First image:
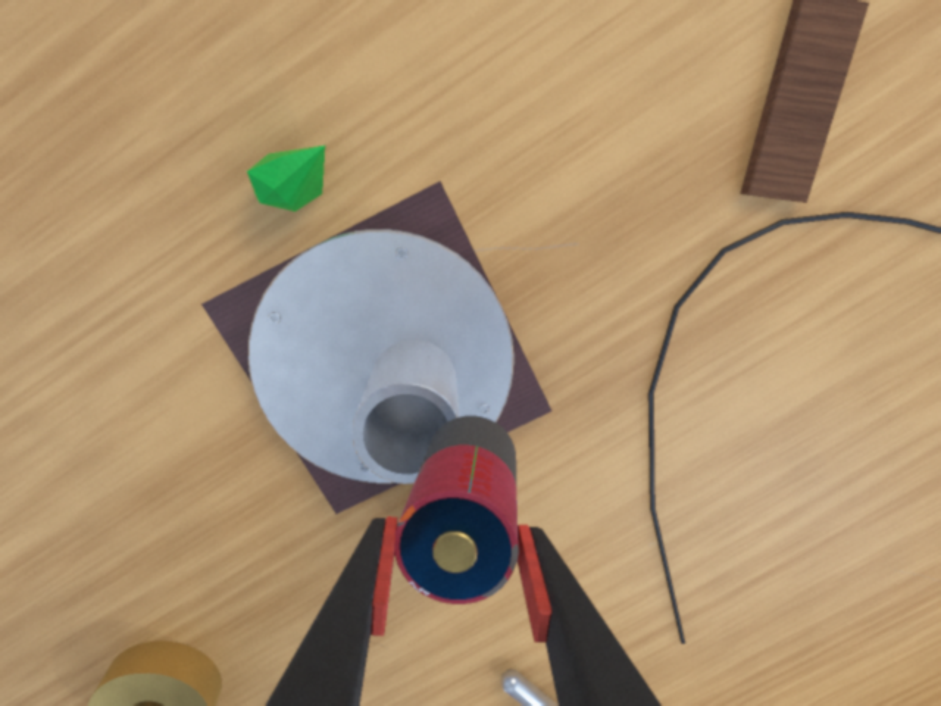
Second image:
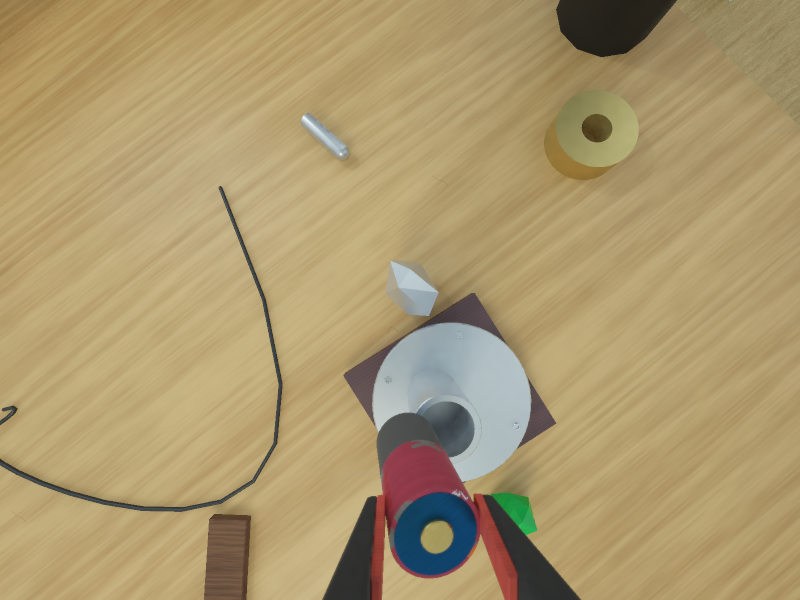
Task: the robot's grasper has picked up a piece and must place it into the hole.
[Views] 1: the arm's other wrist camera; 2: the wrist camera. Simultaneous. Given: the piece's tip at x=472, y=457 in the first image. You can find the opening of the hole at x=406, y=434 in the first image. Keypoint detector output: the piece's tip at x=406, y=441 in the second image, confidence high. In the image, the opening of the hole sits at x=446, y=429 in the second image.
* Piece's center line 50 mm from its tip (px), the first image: x=455, y=550
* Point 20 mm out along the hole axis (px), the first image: x=402, y=464
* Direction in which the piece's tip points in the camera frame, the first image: [0.07, -0.20, 0.98]
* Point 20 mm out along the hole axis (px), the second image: x=454, y=450
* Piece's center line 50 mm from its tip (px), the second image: x=436, y=534
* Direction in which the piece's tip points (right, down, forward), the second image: [-0.15, -0.05, 0.99]
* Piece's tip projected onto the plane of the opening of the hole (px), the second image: x=405, y=429
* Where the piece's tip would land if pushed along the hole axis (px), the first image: x=469, y=440

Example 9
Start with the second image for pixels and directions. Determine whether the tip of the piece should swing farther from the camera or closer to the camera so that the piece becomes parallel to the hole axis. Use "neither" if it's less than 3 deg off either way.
Farther

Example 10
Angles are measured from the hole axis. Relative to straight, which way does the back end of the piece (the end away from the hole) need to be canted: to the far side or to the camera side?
Camera side

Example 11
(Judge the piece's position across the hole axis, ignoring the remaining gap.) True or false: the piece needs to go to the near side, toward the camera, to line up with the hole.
False

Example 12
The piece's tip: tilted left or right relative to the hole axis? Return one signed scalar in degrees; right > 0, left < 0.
-7

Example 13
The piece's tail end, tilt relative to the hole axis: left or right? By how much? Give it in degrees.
Right, 7 deg

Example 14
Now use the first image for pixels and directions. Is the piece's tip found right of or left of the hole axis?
Right

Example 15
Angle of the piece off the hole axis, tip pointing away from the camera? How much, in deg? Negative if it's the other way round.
+4

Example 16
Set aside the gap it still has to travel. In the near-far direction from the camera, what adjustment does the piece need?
Move it nearer the camera.
